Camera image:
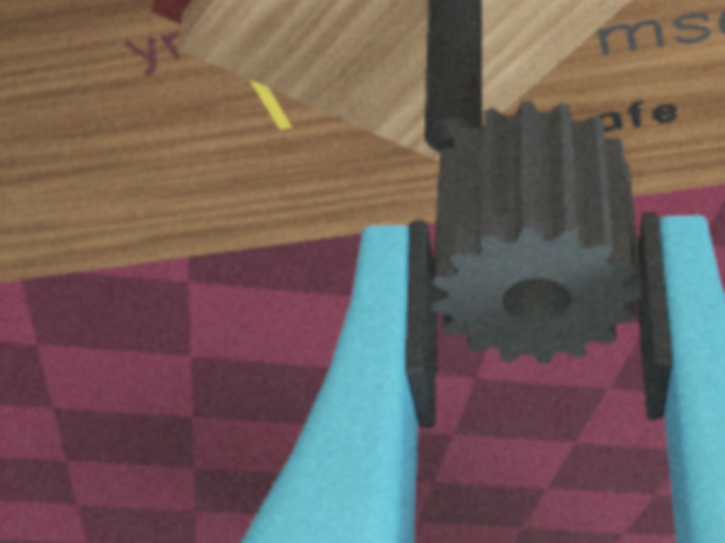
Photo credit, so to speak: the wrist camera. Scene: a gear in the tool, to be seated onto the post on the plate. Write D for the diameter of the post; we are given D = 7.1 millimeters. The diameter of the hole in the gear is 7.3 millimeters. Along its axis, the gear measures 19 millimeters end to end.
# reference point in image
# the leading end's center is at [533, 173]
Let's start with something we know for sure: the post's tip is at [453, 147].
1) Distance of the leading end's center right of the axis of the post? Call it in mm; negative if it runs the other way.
9.4

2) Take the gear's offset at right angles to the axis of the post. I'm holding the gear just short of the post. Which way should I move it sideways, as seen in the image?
Left.

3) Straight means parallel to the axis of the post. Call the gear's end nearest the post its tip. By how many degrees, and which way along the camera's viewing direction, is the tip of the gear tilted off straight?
9.3° away from the camera

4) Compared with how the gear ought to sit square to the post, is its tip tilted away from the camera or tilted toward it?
Away from the camera

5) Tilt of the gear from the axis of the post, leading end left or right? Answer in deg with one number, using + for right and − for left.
0.8

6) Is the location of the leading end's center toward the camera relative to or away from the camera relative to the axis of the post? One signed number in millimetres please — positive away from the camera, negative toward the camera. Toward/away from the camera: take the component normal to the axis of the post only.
-0.4
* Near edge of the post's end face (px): [452, 137]
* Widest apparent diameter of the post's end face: 33 px
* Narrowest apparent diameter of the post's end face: 20 px
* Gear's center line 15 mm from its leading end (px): [536, 270]
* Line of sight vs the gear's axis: 44.1 degrees
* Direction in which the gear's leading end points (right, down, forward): [-0.02, -0.74, 0.67]
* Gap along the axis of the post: 4.1 mm
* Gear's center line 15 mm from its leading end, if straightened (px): [537, 283]
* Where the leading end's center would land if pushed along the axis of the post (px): [532, 144]
